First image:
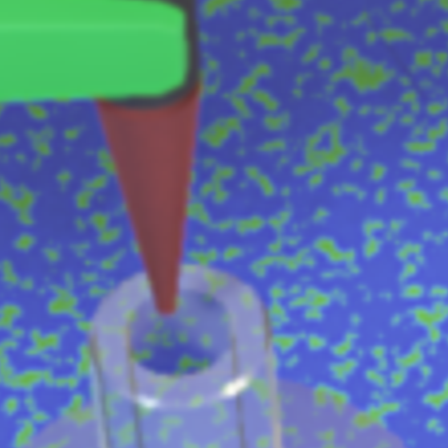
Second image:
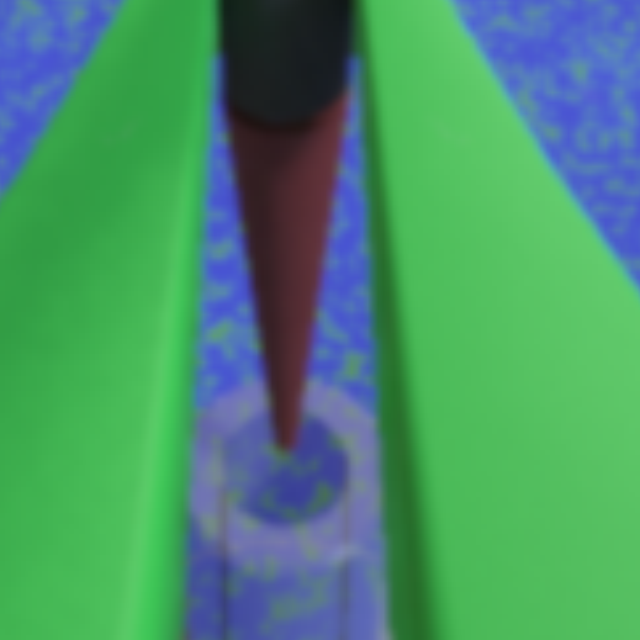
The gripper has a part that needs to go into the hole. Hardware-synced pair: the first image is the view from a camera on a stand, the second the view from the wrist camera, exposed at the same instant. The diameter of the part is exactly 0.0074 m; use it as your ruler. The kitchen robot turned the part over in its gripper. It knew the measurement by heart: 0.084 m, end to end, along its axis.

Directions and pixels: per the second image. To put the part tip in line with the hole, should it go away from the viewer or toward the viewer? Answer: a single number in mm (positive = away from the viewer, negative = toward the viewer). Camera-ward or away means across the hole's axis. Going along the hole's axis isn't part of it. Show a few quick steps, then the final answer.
The second image: bottom at x=285, y=441, hole at x=284, y=465
The first image: bottom at x=166, y=308, hole at x=179, y=332
Let g be the gap along the axis, d the offset away from the second image's camera, and s the offset to the right in the second image
s ≈ 0.0 mm
In the second image it looks 1.2 mm out along the axis: 0.66 g + 0.75 d = 1.2
In the first image it looks -0.7 mm across the axis (right is positive): 0.96 d - 0.27 s = -0.7
Solving: g = 2.6 mm, d = -0.7 mm
Answer: +0.7
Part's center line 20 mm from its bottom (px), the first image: x=150, y=122
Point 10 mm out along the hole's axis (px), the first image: x=169, y=242
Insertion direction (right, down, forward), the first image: [0.00, 0.68, 0.74]
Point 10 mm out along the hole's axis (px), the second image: x=284, y=332
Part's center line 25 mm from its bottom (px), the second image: x=285, y=81
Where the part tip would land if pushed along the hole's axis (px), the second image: x=285, y=476
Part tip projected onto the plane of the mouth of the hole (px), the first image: x=168, y=331

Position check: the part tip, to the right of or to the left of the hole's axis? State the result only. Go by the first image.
Left
